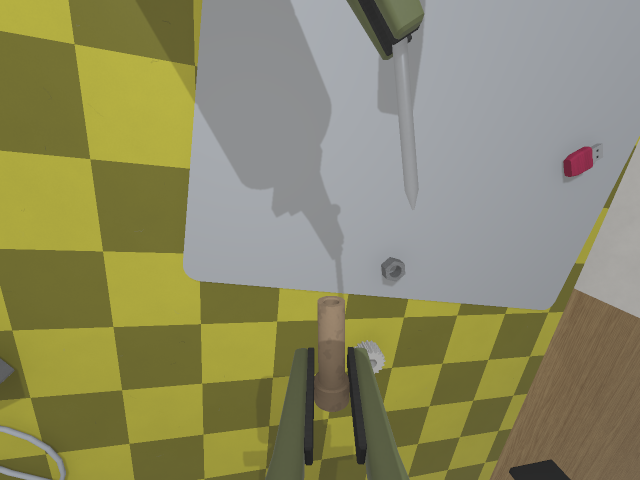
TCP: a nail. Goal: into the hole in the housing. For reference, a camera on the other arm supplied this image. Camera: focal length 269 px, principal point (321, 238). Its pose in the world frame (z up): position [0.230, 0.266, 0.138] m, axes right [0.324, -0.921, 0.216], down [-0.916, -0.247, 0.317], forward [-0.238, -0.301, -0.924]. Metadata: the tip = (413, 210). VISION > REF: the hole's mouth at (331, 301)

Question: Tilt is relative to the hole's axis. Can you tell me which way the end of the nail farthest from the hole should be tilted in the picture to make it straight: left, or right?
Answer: Right
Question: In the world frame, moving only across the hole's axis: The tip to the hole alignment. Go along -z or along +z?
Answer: +z
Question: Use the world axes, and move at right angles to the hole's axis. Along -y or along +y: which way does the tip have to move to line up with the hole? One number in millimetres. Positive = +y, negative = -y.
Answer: 26.0
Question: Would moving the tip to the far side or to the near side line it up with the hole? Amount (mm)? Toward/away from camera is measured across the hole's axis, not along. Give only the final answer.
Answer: near side, 13.8 mm
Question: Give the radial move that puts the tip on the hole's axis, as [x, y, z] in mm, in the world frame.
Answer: [-7.9, 26.0, 3.2]
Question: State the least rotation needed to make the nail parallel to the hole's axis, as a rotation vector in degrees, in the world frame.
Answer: [0, -2, -7]
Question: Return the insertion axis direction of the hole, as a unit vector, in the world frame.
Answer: [-0.94, -0.30, 0.15]
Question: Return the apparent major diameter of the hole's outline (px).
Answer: 15 px
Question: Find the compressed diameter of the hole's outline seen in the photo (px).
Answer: 6 px
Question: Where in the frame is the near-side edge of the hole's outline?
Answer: (330, 304)
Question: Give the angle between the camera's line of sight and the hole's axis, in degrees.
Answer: 67°
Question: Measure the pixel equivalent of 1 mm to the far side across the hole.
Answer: 1.5
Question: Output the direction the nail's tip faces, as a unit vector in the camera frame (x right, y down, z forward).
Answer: [0.14, 0.98, 0.17]
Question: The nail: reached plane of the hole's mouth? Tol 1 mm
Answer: no
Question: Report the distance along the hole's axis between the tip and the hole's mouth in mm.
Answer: 25.8 mm
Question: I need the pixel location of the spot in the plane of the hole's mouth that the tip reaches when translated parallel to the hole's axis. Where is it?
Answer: (409, 289)
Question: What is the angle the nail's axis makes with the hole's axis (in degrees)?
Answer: 7°
